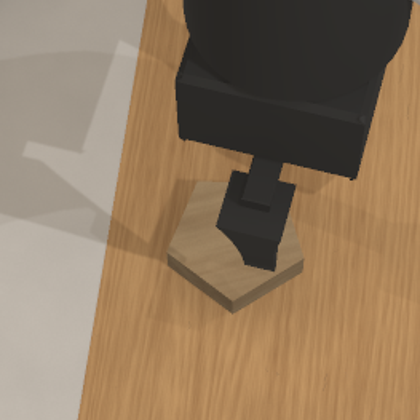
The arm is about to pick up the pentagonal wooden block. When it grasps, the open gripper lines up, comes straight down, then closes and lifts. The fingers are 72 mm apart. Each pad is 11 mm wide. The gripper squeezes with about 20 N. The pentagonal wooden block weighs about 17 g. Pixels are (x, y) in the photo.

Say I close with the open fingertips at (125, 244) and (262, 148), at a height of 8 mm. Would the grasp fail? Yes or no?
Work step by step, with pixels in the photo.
Way in: clear.
The fingers overlap it by 6 mm from their tips.
They meet a corner or a slope.
That's too steep for friction to hold.
Answer: Yes
